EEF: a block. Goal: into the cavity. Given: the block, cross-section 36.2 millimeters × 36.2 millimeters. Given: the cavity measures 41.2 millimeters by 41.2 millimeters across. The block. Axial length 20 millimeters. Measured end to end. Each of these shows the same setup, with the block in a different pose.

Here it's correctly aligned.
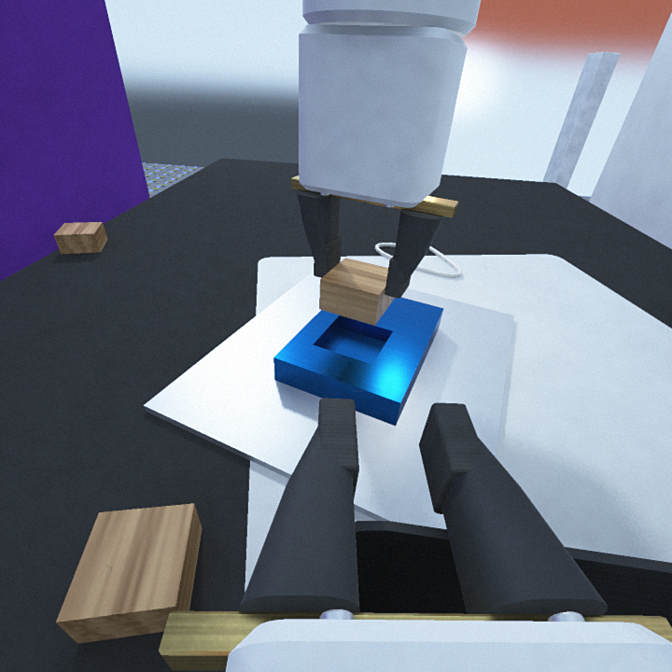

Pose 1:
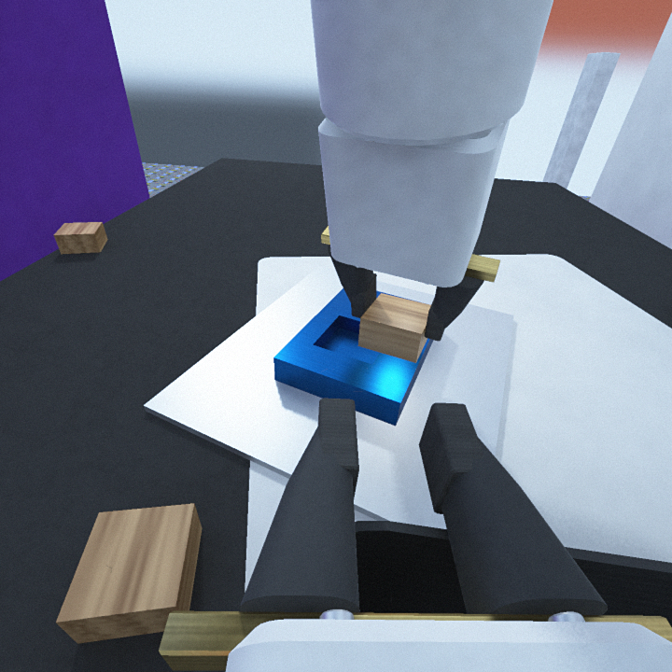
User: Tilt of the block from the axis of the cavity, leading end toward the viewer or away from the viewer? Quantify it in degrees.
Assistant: 1.8° toward

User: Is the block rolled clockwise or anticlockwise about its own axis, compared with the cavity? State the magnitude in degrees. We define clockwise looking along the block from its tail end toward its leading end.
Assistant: 0.0°
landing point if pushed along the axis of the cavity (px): [393, 350]
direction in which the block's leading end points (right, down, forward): [-0.04, 0.83, 0.55]

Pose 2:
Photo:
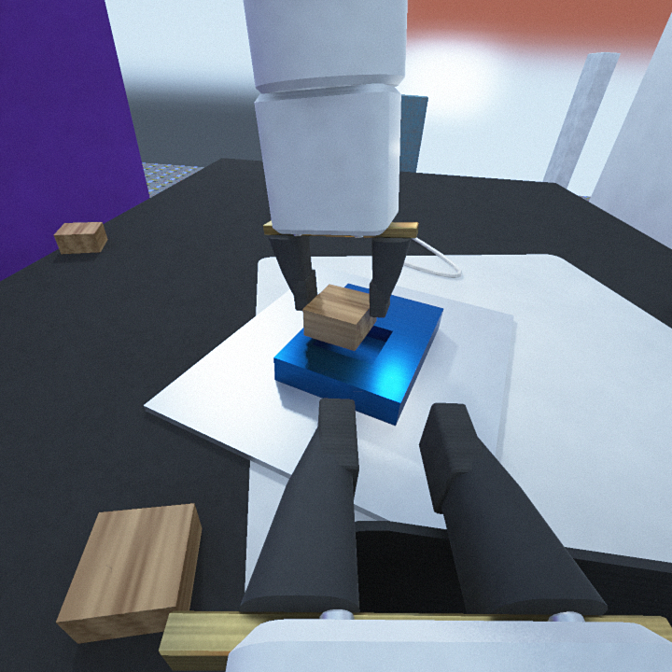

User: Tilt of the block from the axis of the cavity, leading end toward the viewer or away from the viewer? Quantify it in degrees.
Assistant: 2.0° away

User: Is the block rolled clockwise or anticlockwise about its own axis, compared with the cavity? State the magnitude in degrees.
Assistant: 1.2° clockwise
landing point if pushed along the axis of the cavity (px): [340, 334]
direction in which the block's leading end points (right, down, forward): [0.00, 0.80, 0.60]

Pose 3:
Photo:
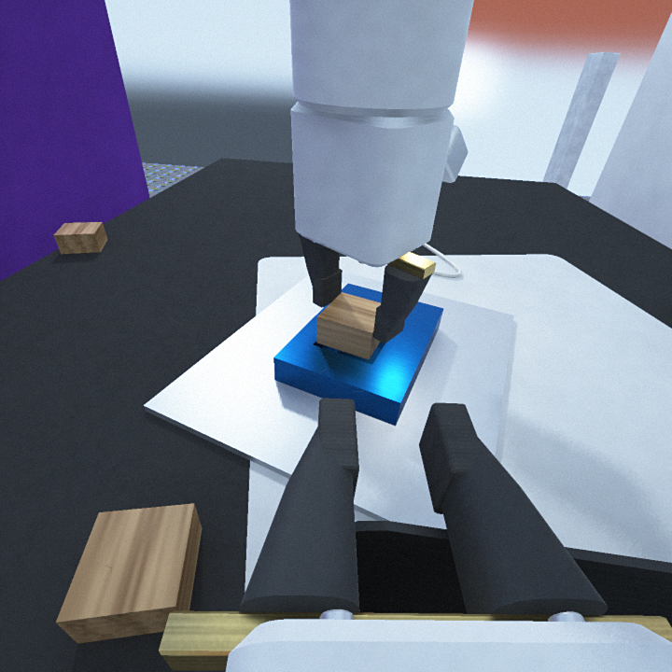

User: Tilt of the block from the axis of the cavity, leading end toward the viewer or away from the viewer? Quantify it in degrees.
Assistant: 0.0°

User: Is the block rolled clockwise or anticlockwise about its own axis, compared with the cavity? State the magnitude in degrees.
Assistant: 0.0°
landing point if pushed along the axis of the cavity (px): [353, 336]
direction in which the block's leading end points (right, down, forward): [-0.06, 0.81, 0.58]

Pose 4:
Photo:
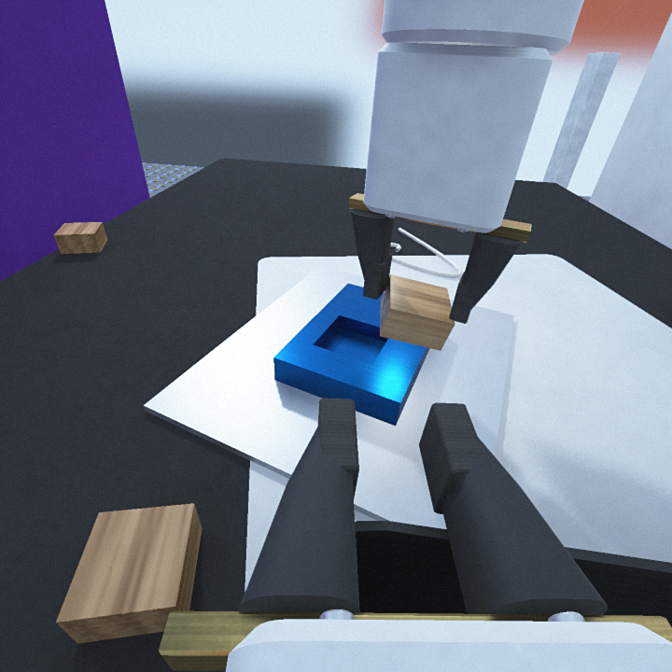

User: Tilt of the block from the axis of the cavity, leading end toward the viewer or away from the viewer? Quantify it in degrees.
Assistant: 3.8° away

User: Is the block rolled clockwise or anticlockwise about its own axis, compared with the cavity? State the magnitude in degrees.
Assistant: 19.2° anticlockwise
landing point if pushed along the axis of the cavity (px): [403, 352]
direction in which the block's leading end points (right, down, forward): [-0.21, 0.74, 0.64]

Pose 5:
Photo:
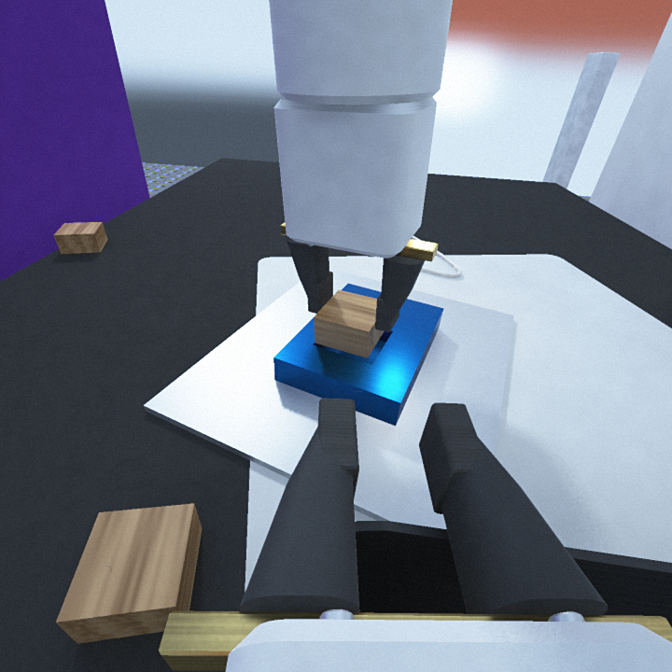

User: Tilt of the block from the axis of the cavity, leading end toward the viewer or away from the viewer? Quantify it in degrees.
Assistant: 2.4° away

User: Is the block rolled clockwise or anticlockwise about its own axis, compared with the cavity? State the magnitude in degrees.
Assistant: 0.0°
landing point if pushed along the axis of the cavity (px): [351, 338]
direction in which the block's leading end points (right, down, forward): [0.01, 0.79, 0.61]

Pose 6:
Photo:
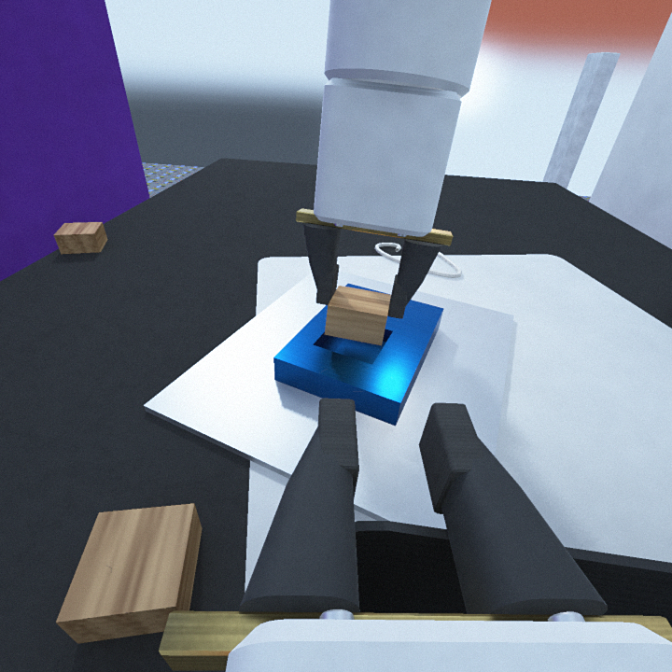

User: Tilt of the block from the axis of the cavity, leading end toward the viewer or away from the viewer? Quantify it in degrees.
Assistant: 6.9° toward

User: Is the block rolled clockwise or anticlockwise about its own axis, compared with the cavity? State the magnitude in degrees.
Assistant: 13.7° anticlockwise
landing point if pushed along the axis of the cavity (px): [355, 335]
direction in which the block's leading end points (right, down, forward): [-0.11, 0.87, 0.48]

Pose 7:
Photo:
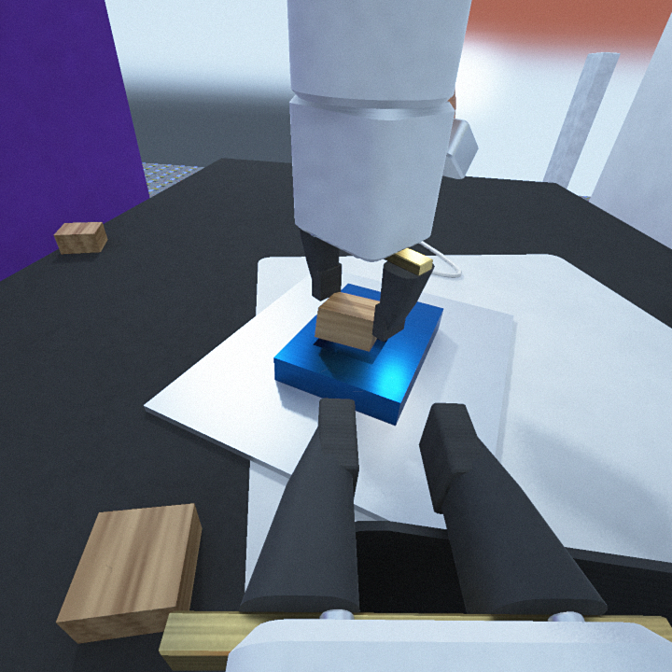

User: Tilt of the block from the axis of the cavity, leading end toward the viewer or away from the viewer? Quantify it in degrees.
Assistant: 9.6° toward

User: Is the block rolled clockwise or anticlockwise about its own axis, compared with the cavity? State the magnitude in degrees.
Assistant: 5.8° anticlockwise
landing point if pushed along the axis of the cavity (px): [349, 337]
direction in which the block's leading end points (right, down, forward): [-0.13, 0.89, 0.44]
